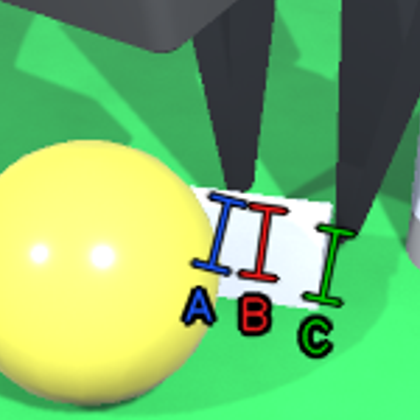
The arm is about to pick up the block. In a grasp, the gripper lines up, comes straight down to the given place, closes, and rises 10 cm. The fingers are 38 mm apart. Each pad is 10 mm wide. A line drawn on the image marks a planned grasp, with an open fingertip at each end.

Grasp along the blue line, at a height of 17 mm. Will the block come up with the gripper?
Yes.
